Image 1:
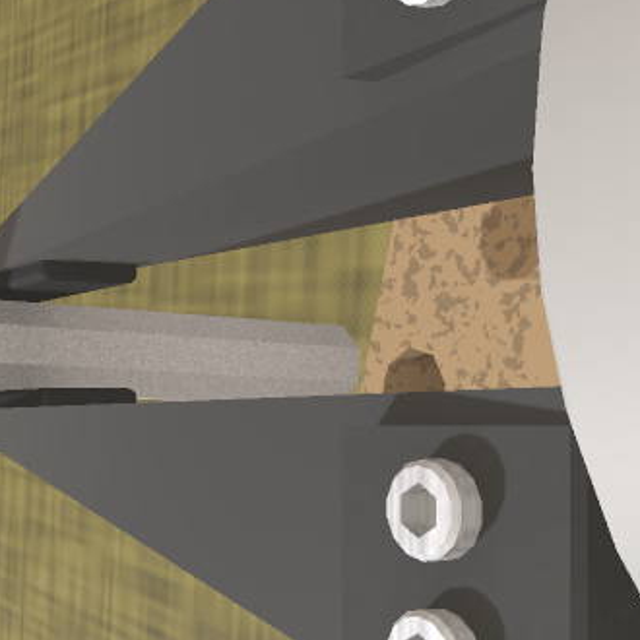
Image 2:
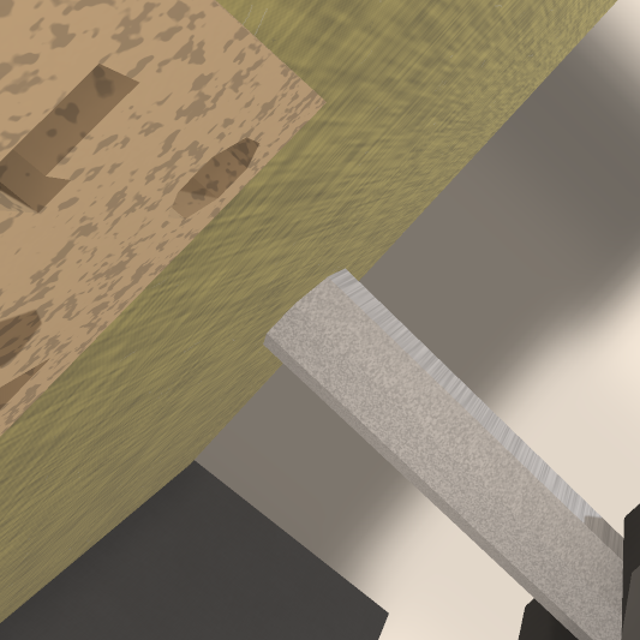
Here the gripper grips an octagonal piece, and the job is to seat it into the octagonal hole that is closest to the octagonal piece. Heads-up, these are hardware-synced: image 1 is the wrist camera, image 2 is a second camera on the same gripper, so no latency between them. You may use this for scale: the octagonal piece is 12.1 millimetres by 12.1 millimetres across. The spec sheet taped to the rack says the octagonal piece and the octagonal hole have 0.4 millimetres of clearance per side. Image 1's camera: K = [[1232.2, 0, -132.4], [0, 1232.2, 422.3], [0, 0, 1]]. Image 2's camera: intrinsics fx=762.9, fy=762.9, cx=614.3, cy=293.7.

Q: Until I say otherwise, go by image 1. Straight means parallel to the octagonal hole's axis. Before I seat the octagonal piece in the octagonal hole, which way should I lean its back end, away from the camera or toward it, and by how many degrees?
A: Away from the camera, by 3 degrees.

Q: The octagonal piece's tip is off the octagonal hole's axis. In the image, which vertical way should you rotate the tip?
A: Up

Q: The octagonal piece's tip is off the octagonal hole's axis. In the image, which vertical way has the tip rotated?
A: Down

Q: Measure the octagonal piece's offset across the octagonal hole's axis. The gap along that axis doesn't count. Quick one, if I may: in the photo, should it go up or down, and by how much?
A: Down, 3.6 mm

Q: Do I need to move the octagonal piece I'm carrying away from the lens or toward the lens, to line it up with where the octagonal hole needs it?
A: I need to move it away from the lens.

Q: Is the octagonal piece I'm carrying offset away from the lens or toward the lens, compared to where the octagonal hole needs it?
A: It's offset toward the lens.

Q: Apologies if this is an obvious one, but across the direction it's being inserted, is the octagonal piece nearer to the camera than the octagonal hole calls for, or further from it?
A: nearer
